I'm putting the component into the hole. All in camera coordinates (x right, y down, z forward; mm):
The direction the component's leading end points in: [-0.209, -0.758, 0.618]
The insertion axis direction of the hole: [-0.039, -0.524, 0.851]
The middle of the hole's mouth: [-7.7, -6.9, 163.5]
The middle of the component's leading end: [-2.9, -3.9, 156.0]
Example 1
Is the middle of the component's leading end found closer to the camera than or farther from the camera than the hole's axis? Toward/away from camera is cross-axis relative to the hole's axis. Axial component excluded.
closer

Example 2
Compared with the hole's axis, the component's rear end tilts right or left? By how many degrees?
right, 10.0 deg

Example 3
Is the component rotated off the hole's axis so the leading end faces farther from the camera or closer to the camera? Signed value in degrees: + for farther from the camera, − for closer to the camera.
-19.0

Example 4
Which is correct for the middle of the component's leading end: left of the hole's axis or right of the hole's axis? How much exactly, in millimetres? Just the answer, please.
right, 4.6 mm
